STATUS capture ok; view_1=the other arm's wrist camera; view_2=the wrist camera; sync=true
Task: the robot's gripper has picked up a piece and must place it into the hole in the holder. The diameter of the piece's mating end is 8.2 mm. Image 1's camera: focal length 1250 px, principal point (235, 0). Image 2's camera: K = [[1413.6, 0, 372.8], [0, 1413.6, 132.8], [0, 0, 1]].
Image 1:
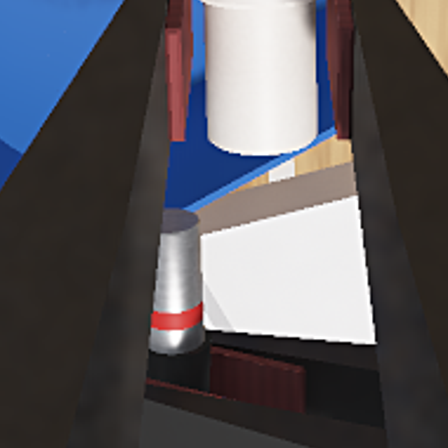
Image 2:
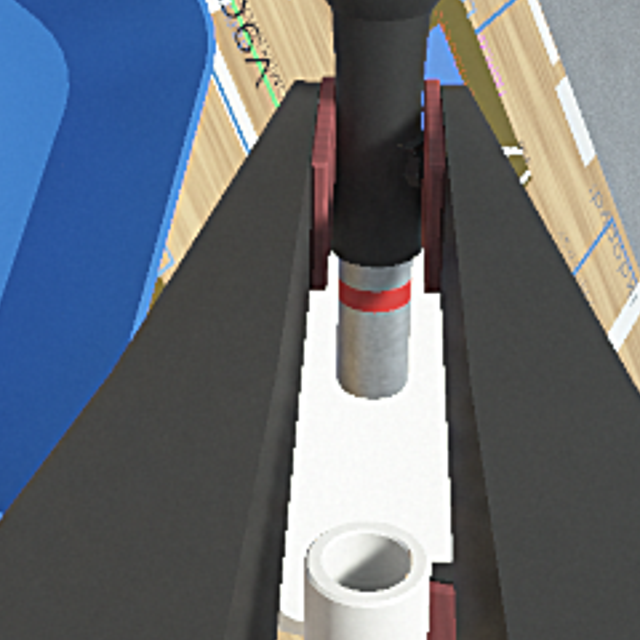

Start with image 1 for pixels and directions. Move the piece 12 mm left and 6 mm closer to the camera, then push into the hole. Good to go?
Not yet. That move goes the wrong way. Move the piece 12 mm right and 6 mm closer to the camera. Then guide it straight in.
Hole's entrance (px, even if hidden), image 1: (262, 136)
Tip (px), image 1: (169, 220)
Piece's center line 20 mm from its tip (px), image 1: (175, 356)
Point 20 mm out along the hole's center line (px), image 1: (265, 282)
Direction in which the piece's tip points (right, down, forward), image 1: [-0.02, -0.97, -0.24]
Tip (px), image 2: (372, 379)
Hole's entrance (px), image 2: (367, 559)
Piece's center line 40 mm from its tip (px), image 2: (380, 47)
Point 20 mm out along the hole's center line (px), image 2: (371, 404)
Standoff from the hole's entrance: 14 mm
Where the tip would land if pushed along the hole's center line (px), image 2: (369, 479)
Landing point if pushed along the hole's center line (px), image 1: (165, 122)
